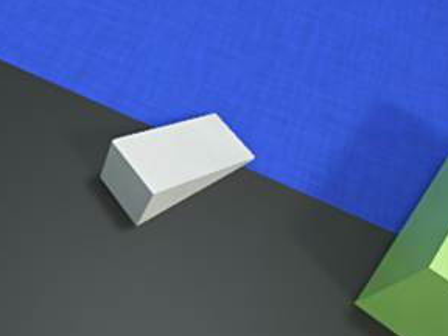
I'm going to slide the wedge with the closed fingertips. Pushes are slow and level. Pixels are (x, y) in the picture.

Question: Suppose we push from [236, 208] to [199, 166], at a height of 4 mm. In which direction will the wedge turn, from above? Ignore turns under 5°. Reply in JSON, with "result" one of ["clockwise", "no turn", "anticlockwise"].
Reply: {"result": "anticlockwise"}
